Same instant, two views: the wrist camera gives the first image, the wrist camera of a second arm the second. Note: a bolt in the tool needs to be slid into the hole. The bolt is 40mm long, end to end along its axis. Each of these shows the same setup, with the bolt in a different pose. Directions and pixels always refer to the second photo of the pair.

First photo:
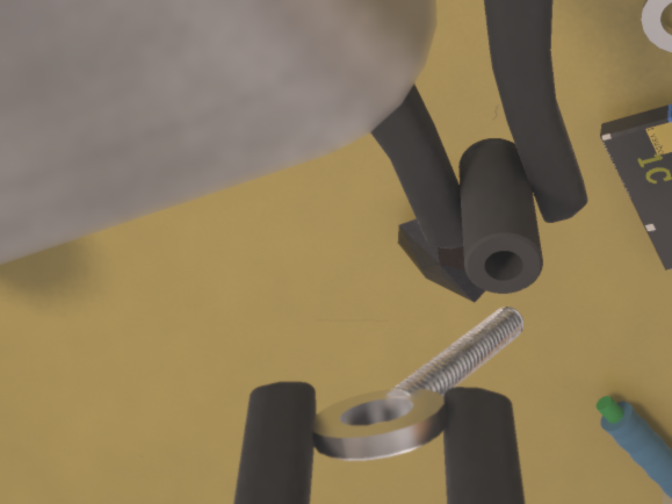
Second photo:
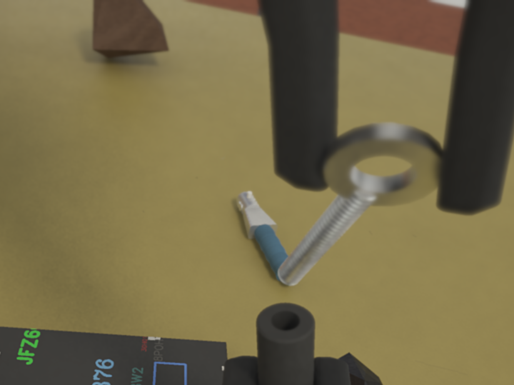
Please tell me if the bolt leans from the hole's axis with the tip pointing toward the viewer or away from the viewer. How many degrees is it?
28 deg away

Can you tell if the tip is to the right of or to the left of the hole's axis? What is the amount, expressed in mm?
0.5 mm right
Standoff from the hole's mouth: 7.5 mm

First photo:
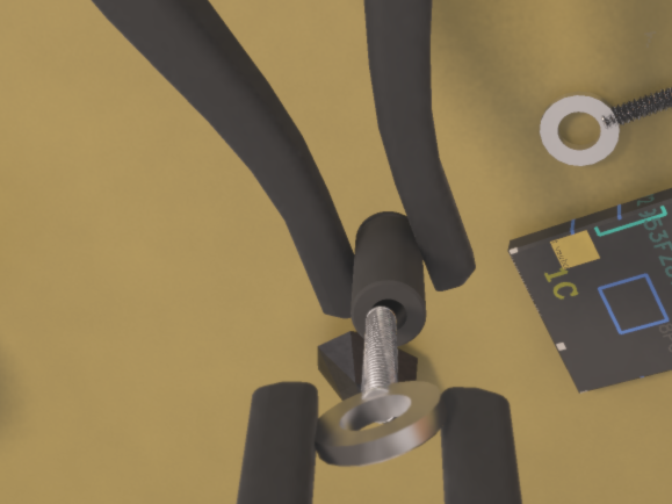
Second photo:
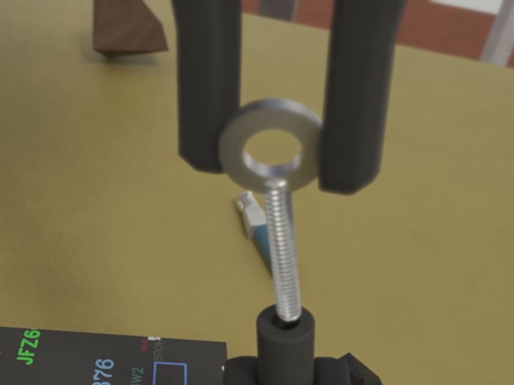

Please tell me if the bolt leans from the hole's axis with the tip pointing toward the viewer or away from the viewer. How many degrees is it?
10 deg away

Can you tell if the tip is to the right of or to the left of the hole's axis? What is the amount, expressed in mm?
0.6 mm right
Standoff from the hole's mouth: 2.8 mm

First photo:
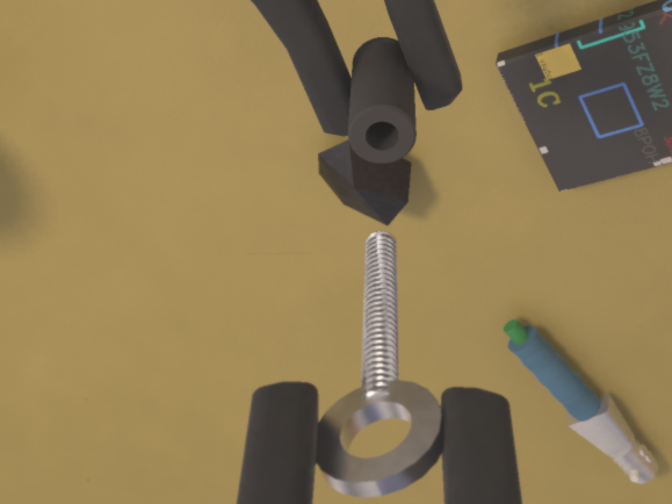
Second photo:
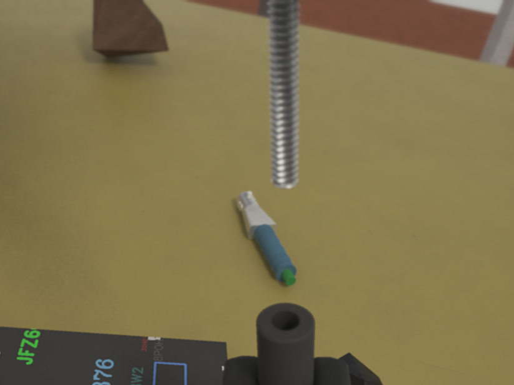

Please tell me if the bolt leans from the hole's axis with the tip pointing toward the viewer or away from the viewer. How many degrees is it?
0 deg

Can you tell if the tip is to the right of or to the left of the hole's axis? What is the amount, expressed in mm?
0.0 mm
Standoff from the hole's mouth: 26.6 mm

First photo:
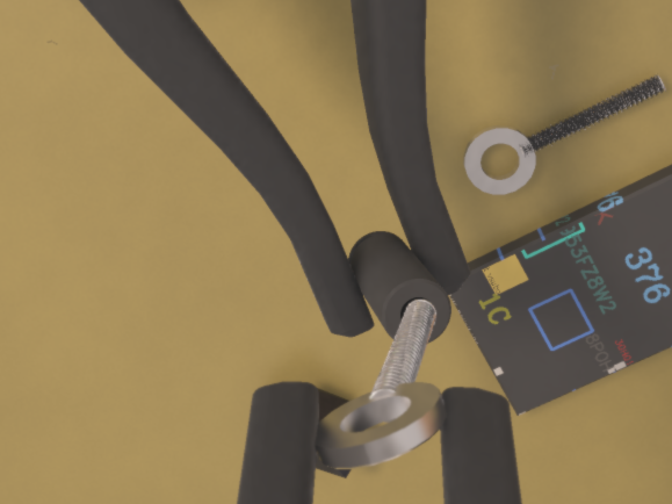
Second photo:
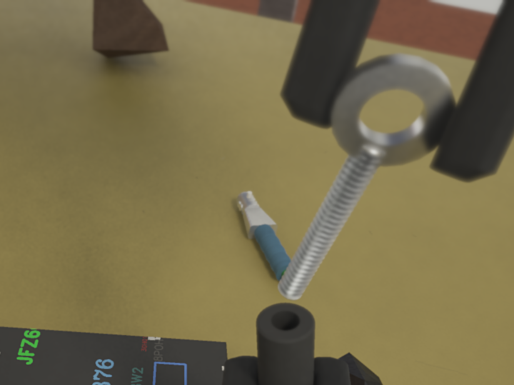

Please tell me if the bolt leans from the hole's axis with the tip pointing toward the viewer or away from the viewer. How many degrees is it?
10 deg away

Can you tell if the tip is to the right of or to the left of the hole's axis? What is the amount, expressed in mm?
0.7 mm right
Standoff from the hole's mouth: 10.6 mm

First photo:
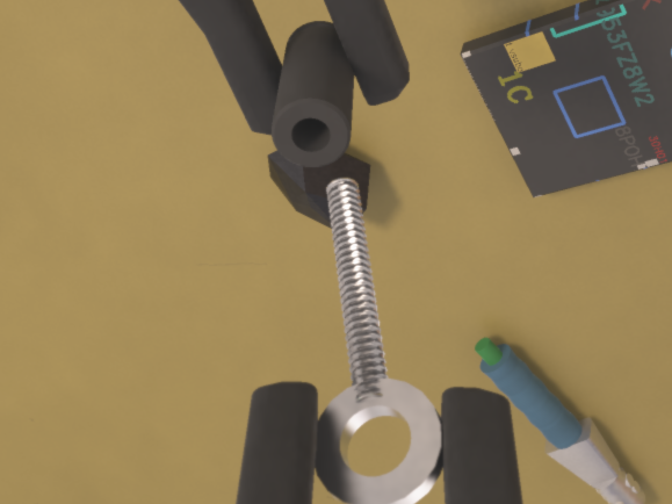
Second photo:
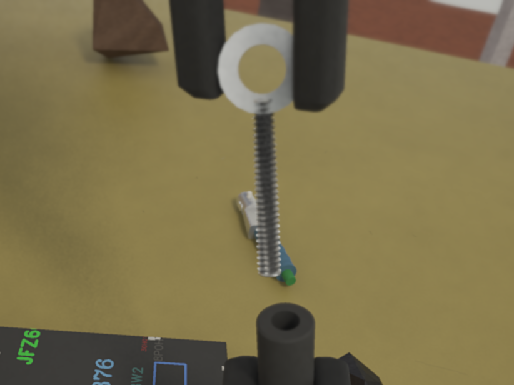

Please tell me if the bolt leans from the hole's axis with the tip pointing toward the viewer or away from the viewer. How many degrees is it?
21 deg toward

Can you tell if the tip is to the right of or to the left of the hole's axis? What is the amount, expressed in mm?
2.6 mm left
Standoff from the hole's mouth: 6.2 mm
